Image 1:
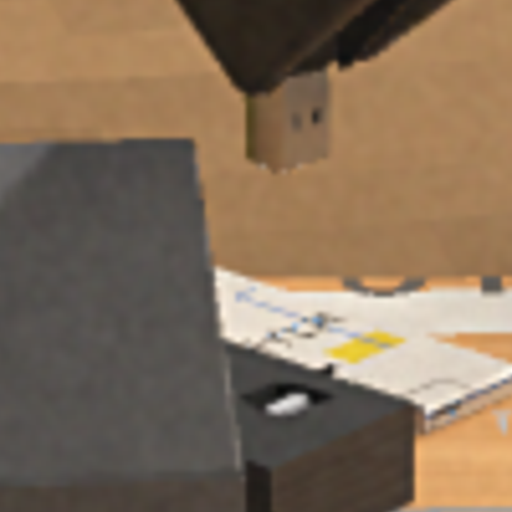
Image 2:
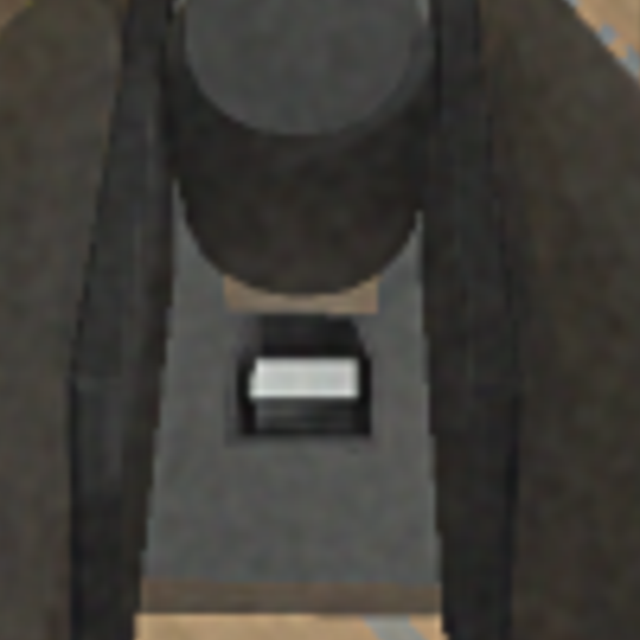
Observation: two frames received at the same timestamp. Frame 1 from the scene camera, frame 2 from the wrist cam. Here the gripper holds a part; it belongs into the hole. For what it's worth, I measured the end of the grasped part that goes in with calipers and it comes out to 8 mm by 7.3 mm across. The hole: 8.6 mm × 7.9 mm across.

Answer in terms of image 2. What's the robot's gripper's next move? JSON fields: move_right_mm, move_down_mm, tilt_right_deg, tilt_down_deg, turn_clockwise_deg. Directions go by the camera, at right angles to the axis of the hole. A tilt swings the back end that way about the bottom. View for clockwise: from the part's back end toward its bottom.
{"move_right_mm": -0.2, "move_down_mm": -0.1, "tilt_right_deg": 0, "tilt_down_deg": 0, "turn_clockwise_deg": 0}
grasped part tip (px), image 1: (284, 160)
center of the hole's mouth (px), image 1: (285, 398)
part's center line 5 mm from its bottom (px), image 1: (283, 119)
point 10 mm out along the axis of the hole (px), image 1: (284, 322)
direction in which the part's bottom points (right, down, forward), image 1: [0.00, 0.91, 0.41]
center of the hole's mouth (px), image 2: (304, 376)
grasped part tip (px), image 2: (303, 246)
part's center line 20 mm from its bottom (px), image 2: (300, 131)
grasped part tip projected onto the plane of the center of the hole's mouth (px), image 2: (306, 377)
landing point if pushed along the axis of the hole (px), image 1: (286, 398)
